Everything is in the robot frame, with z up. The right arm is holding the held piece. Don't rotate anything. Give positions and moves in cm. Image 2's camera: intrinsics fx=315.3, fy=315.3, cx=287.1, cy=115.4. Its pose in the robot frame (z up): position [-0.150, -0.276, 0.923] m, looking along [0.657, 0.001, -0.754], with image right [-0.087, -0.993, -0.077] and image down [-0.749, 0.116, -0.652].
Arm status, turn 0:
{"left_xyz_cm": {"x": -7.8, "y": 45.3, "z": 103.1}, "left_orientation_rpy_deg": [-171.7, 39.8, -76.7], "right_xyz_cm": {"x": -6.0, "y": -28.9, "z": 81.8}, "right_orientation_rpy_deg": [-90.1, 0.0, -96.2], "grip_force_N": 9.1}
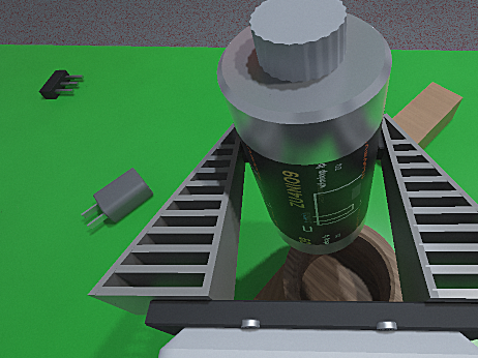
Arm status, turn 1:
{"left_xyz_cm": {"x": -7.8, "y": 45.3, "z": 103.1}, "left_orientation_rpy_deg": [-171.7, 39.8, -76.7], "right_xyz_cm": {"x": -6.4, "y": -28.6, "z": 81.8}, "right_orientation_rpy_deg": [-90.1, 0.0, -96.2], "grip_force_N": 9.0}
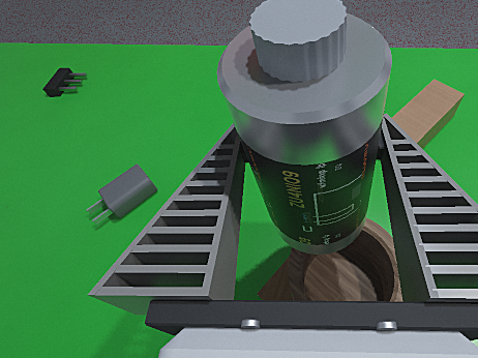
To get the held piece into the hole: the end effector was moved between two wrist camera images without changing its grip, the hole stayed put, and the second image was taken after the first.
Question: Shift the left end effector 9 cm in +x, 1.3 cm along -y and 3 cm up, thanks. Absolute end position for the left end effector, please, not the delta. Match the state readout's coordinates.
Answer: {"x": 1.2, "y": 44.0, "z": 106.1}
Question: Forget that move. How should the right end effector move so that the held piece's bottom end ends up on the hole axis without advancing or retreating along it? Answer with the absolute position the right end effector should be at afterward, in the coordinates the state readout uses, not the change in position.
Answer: {"x": -8.7, "y": -29.9, "z": 81.8}
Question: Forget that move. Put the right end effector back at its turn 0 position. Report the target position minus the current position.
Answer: {"x": 0.4, "y": -0.3, "z": 0.0}
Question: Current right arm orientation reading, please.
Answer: [-90.1, 0.0, -96.2]
